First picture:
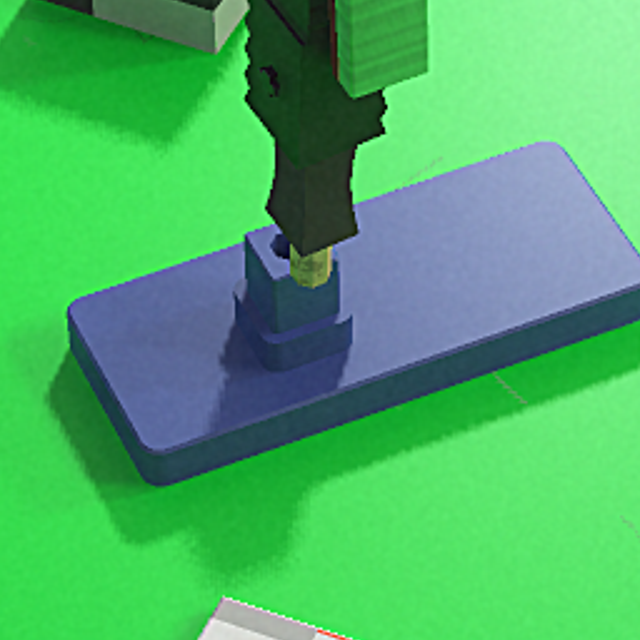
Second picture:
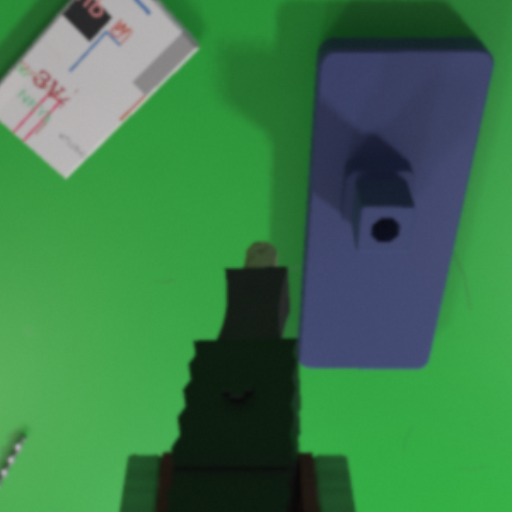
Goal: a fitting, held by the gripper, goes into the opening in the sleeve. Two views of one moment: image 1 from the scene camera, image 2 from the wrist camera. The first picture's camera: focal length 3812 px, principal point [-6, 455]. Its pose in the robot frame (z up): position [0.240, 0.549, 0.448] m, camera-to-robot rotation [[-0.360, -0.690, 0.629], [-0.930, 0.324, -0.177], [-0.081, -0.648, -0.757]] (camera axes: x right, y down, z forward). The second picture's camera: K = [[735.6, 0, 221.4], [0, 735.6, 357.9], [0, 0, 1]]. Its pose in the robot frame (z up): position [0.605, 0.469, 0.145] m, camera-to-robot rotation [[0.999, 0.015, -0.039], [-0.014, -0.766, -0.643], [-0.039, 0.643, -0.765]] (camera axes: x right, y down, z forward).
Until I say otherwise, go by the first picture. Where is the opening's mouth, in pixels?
[291, 245]
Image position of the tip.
[310, 272]
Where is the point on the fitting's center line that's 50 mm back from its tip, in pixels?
[316, 45]
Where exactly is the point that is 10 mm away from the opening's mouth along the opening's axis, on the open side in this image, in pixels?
[289, 202]
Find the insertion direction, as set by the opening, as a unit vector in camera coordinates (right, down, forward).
[0.08, 0.65, 0.76]
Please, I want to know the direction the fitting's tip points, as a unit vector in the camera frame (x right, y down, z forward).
[0.05, 0.61, 0.79]
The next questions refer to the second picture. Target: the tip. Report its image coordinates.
[262, 253]
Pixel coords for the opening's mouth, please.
[385, 230]
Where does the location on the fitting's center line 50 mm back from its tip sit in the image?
[241, 444]
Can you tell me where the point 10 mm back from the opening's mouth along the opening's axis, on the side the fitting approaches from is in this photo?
[391, 254]
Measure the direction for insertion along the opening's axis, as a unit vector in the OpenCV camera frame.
[0.04, -0.64, 0.76]
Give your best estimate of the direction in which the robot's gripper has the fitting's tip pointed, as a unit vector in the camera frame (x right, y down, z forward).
[0.10, -0.65, 0.75]
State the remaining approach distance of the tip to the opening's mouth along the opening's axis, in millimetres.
24 mm
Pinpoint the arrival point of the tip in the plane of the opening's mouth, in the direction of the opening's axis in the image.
[261, 194]
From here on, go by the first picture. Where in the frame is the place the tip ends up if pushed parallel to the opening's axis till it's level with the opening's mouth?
[313, 378]
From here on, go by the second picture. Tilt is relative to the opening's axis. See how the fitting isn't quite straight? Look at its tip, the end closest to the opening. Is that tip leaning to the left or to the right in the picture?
Right
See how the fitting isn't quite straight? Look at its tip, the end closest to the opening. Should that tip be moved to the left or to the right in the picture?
Left
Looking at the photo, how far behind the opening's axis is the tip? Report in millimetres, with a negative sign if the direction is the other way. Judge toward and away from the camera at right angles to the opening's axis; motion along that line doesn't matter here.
-14
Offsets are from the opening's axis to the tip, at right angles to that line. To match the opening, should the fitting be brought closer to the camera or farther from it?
Farther
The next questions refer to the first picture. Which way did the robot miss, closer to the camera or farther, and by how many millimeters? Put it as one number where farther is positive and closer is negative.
-29 mm
